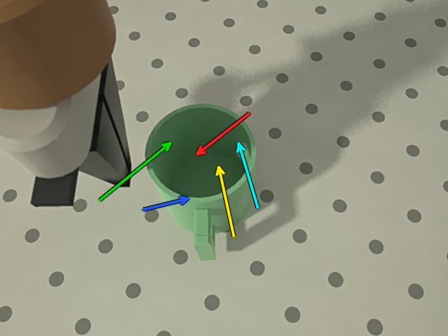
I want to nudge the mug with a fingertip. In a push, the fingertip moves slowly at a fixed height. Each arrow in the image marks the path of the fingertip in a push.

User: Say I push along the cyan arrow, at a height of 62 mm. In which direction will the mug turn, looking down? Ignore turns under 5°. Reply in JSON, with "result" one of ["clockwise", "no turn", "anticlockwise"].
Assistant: {"result": "anticlockwise"}

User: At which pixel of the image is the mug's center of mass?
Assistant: (206, 183)

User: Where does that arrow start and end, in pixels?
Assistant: From (257, 207) to (238, 143)
